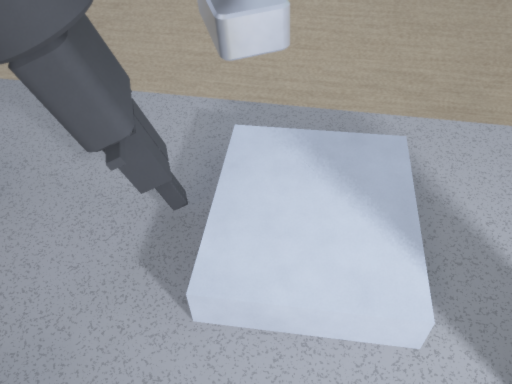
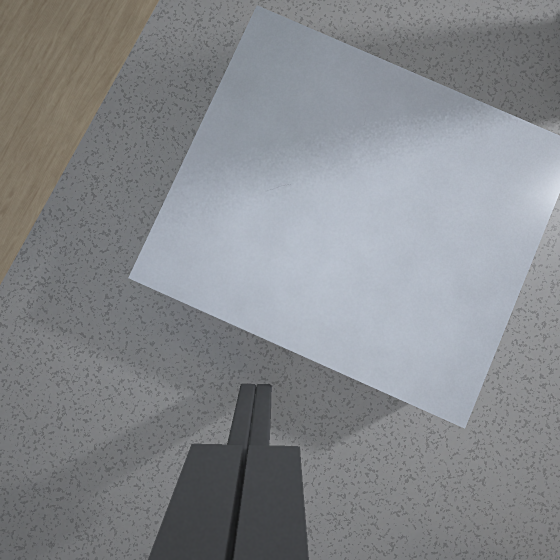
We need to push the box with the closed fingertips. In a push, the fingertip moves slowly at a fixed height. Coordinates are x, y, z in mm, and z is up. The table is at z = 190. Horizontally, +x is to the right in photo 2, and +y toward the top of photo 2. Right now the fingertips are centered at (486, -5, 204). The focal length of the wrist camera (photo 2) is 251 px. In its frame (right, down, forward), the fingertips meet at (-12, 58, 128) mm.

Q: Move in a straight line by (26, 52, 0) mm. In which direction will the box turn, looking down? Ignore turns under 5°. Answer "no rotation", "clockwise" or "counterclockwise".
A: no rotation

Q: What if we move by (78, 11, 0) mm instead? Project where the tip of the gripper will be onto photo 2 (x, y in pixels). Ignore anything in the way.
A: (407, 371)
